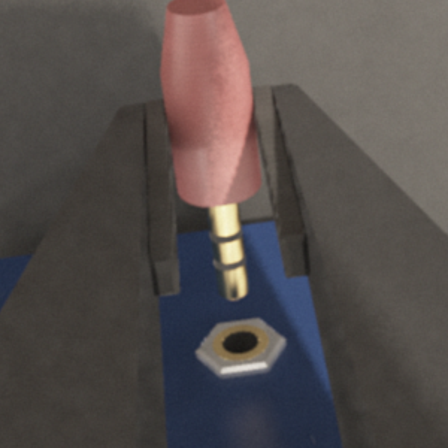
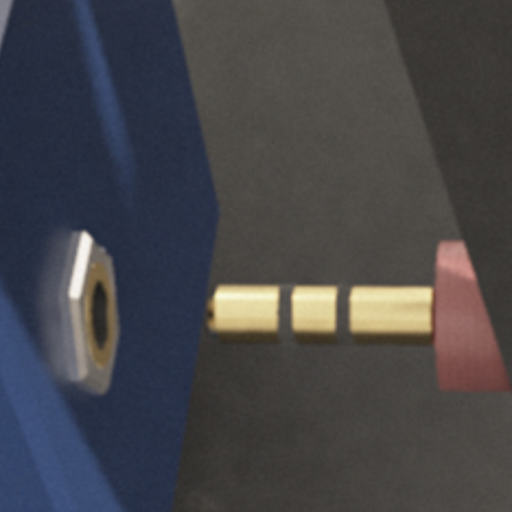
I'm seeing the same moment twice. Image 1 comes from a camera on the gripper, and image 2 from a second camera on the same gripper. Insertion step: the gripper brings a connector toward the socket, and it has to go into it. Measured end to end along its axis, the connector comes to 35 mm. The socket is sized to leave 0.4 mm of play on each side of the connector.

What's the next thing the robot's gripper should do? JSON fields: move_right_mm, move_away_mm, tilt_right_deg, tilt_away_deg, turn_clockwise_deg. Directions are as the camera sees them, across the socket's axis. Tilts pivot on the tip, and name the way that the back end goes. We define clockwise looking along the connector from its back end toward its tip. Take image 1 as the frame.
{"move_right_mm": 0.0, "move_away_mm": 0.2, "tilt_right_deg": 0, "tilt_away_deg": 0, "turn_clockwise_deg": 0}
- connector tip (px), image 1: (234, 293)
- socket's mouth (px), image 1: (240, 342)
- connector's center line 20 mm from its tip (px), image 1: (213, 135)
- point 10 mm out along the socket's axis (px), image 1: (230, 269)
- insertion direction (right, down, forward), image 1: [0.10, 0.90, 0.43]
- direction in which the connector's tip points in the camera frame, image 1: [0.10, 0.90, 0.43]
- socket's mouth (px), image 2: (99, 315)
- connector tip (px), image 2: (212, 314)
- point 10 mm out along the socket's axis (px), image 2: (262, 317)
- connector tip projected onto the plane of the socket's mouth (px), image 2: (99, 312)
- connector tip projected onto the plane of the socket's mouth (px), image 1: (240, 343)
